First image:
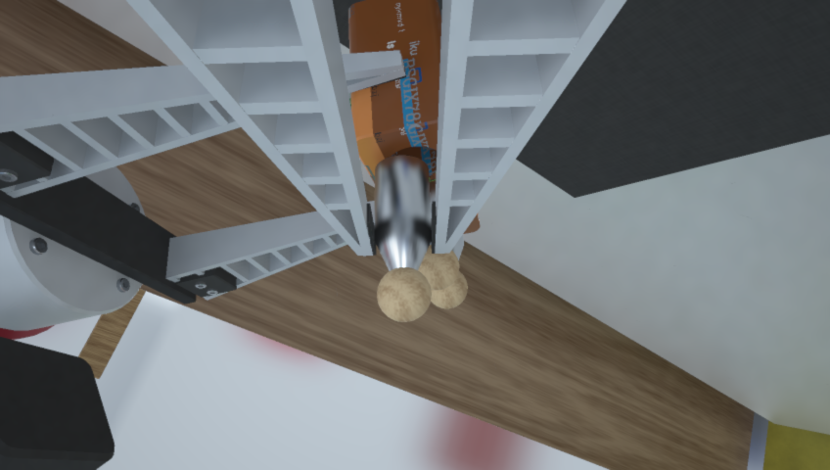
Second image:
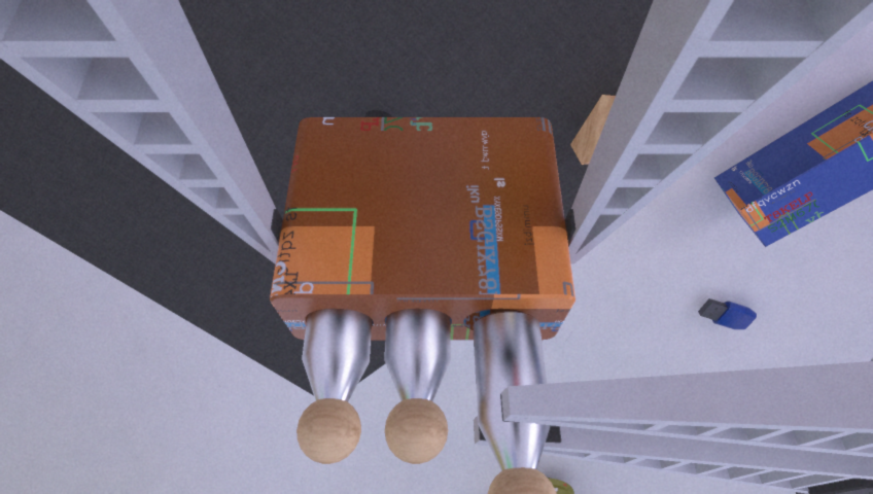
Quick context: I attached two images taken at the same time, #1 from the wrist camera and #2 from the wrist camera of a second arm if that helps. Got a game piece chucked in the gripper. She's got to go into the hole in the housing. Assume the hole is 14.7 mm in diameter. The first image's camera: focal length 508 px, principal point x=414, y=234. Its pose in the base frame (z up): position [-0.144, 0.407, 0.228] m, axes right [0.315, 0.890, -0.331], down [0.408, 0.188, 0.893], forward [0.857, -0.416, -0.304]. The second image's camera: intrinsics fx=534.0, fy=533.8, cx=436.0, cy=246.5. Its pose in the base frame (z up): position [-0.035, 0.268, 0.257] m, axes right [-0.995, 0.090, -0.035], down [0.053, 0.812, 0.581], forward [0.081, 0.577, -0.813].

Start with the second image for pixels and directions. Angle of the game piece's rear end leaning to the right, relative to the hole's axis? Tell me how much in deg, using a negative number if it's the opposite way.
1
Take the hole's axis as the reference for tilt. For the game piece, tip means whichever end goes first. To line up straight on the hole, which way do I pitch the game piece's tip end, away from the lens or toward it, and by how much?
Toward the lens, 3°
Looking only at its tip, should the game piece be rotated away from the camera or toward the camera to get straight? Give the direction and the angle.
Toward the camera, 3°
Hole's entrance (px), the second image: x=497, y=321
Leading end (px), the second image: x=505, y=324
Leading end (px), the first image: x=401, y=169
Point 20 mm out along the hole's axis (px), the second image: x=502, y=416
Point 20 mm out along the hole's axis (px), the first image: x=422, y=231
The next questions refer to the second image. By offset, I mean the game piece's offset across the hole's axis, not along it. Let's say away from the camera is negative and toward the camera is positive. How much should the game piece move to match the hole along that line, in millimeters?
-3 mm
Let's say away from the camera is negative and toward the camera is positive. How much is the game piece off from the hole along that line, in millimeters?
+3 mm
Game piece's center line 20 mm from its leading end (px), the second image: x=514, y=421
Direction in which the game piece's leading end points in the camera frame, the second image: [-0.02, -0.85, 0.53]
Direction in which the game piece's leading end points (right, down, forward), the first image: [-0.03, -0.89, 0.45]
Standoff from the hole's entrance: 2 mm
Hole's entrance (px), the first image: x=415, y=163
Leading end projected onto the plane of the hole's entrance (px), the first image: x=401, y=163
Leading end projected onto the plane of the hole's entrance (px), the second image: x=505, y=315
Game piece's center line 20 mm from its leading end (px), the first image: x=403, y=239
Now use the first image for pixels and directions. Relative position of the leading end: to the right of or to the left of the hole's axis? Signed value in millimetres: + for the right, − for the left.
-4
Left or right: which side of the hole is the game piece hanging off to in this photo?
left
